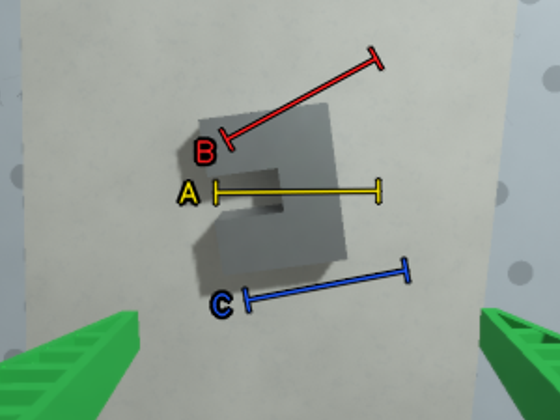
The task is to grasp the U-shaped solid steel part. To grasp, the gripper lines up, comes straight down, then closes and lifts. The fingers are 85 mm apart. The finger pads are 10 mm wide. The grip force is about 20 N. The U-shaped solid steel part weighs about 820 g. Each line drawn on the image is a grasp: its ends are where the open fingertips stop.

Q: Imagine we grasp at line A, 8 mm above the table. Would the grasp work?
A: Yes
